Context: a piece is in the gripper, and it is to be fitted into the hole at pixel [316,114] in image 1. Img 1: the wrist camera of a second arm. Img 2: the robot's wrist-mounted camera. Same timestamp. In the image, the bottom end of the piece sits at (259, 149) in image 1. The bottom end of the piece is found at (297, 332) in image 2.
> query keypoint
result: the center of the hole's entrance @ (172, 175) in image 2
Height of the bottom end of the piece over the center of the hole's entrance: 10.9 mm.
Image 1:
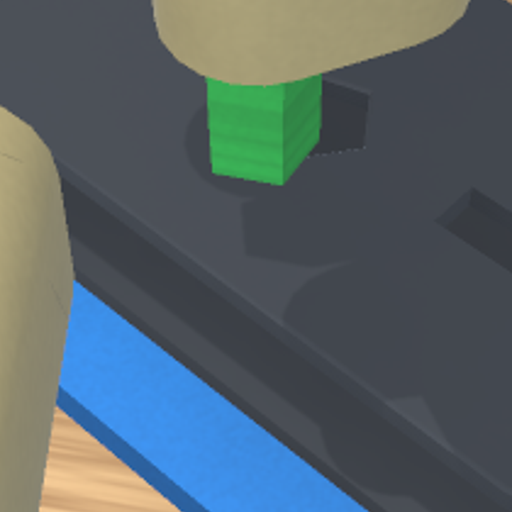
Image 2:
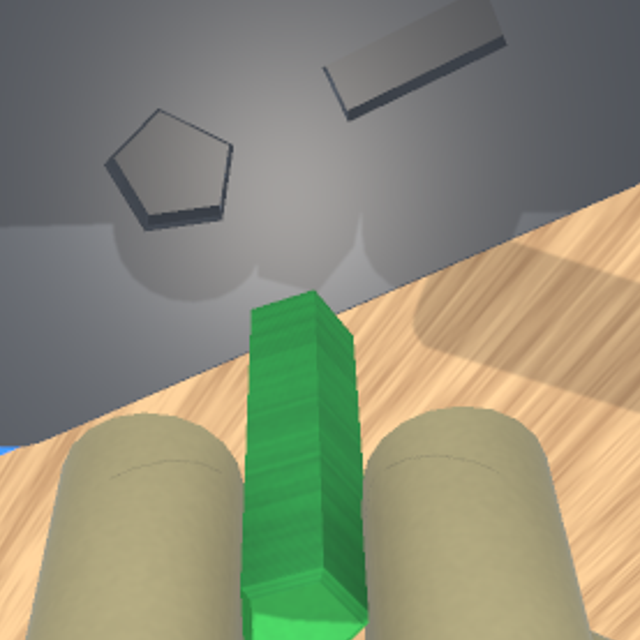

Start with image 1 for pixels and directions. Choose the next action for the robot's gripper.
Turn the piece 25° anticlockwise, as seen from its tail end. Move the piece 5.0 mm to the right and 14.4 mm away from the viewer. Then push it straight in.
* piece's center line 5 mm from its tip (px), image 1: (258, 107)
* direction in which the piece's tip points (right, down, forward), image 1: [0.01, 0.61, 0.79]
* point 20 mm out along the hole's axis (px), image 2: (156, 284)
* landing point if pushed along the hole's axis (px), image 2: (296, 273)
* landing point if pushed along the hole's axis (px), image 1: (260, 231)
